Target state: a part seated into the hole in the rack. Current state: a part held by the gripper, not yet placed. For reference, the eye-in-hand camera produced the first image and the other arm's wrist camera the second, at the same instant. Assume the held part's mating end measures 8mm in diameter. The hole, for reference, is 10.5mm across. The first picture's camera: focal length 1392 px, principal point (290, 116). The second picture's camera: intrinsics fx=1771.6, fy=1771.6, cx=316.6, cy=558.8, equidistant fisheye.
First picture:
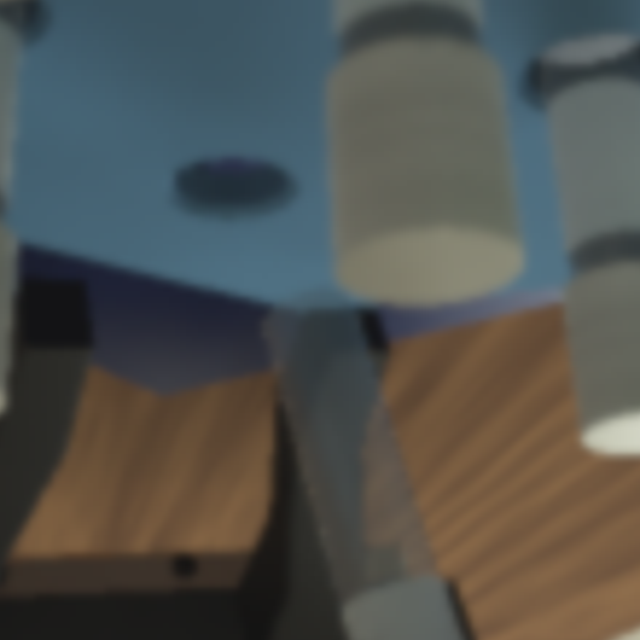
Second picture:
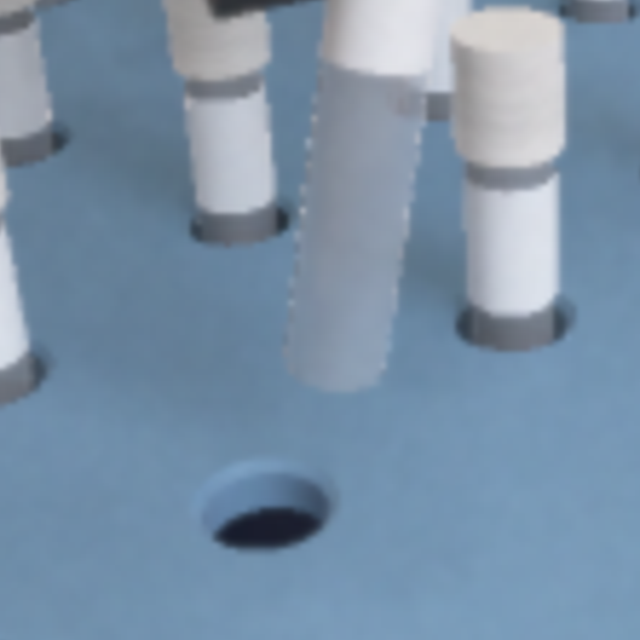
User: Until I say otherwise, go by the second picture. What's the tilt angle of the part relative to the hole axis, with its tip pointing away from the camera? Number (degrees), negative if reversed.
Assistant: -8
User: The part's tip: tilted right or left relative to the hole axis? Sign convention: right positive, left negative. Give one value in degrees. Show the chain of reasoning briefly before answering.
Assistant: Tip at (332, 371)
20 mm back along its center line: (366, 126)
If it were straight, that would be at (314, 140)
The difference has a component of 55.2 px right
At about 13.83 px/mm, that's 55.2 / 13.83 = 4.0 mm
Its tail end leans asin(4.0 / 20) = 12° that way, so its tip points left
Answer: -12
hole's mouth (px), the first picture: (231, 190)
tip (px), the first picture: (306, 310)
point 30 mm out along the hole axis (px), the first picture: (234, 527)
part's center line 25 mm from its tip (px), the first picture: (391, 594)
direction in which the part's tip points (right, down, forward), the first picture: [-0.26, -0.80, 0.55]
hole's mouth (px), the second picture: (265, 502)
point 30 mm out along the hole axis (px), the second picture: (227, 173)
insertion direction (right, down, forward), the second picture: [0.07, 0.77, 0.64]
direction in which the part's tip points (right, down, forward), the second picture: [-0.12, 0.85, 0.52]
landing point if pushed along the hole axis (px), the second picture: (342, 488)
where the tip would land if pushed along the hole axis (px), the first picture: (301, 191)
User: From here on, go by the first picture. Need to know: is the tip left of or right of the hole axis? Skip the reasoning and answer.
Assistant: right
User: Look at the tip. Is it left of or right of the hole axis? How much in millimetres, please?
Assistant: right, 6.4 mm
